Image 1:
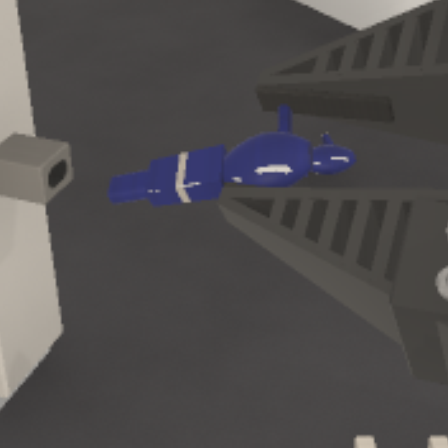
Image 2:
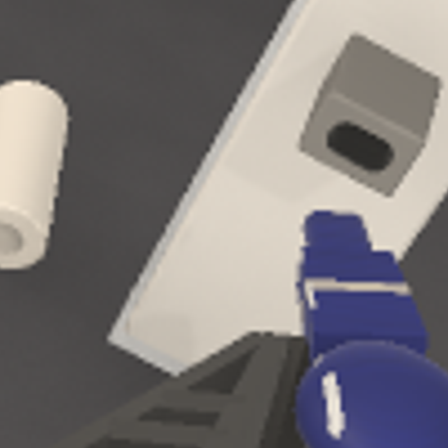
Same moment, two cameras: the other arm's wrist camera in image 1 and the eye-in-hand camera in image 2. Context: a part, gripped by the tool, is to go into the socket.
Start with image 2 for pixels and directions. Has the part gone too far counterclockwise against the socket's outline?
Yes
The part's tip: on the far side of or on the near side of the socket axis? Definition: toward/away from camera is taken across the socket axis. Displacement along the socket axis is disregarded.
far side
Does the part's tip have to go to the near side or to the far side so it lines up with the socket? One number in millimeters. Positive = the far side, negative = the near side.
-1.5
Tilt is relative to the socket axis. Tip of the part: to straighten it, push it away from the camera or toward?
Toward
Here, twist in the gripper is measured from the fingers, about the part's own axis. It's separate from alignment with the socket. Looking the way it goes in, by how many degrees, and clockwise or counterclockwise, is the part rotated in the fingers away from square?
It's rotated 11° clockwise away from square.
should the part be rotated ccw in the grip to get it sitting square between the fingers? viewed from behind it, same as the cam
yes
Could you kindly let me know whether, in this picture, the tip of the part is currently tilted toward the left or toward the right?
The tip is tilted toward the left.
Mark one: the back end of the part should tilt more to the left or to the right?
left
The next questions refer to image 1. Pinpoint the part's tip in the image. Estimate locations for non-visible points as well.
(112, 190)
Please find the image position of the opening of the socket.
(57, 173)
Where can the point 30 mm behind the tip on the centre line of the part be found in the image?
(266, 163)
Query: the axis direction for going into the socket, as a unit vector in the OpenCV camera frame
[-0.91, -0.17, 0.37]
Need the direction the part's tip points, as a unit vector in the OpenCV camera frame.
[-0.93, 0.17, 0.32]
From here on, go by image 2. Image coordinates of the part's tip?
(333, 226)
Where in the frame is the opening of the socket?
(360, 147)
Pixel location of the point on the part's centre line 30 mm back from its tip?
(384, 414)
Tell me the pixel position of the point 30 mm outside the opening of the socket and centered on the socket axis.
(296, 342)
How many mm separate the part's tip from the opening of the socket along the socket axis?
11.6 mm
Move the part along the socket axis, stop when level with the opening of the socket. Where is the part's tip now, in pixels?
(355, 158)
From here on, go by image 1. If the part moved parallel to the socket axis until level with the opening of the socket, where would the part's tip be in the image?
(59, 179)
